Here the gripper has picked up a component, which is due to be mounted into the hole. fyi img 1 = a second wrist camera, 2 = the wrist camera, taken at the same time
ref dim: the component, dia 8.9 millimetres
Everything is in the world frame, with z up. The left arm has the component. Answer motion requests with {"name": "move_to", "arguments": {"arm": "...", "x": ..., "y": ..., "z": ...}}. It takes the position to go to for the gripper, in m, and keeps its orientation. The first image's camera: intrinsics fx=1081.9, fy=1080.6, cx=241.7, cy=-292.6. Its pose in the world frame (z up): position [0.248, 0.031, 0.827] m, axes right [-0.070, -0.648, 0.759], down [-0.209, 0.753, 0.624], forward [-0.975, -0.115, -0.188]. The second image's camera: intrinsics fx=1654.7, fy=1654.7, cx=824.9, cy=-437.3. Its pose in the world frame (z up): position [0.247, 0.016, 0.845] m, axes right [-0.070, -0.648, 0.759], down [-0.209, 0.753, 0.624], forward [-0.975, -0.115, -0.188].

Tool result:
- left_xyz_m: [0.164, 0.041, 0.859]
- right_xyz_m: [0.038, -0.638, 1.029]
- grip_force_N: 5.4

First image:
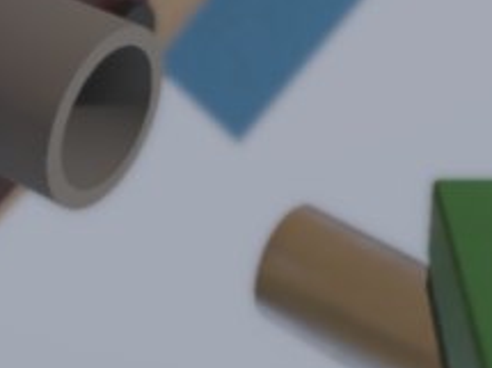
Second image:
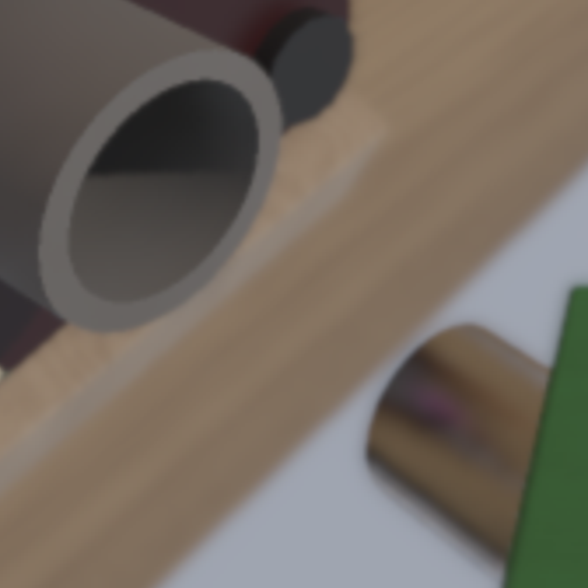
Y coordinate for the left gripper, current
0.041
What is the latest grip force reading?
5.4 N
